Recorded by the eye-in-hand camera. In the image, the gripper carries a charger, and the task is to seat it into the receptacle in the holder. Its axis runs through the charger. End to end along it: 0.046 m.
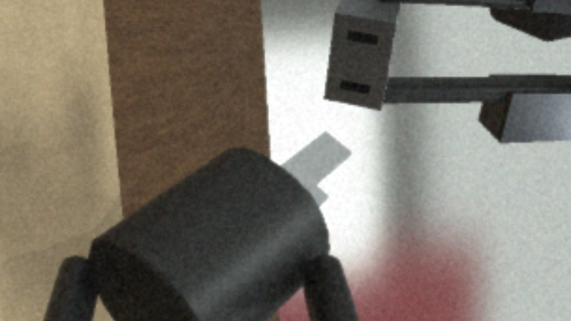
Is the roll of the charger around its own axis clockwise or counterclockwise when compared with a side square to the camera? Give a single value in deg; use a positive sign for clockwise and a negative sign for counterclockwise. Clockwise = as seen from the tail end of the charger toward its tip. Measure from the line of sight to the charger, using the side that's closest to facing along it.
-17

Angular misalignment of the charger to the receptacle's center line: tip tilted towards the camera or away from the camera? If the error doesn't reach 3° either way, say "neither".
towards

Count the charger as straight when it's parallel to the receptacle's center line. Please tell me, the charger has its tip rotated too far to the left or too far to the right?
Too far to the right.

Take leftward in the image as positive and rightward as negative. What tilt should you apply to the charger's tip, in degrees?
23°

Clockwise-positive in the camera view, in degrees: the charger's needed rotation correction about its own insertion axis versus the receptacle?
-17°

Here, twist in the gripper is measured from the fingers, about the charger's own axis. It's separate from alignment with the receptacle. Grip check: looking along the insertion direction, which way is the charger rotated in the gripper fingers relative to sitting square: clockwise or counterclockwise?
Clockwise

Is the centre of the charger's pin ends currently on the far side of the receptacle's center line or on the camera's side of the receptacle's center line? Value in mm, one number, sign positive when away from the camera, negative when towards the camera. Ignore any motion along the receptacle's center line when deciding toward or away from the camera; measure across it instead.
+4.2

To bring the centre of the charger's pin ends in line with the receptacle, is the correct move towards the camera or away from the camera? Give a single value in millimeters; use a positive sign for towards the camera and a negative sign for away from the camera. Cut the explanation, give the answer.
+4.2

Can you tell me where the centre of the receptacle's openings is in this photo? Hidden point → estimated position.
(358, 62)

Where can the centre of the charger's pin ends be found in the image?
(327, 165)

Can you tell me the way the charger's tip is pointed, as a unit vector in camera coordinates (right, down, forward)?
[0.69, -0.44, 0.57]

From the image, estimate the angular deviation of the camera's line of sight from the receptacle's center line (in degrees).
22

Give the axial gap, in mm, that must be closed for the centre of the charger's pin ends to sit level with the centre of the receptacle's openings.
42.7 mm

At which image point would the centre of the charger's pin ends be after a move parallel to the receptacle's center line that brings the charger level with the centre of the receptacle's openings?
(356, 79)
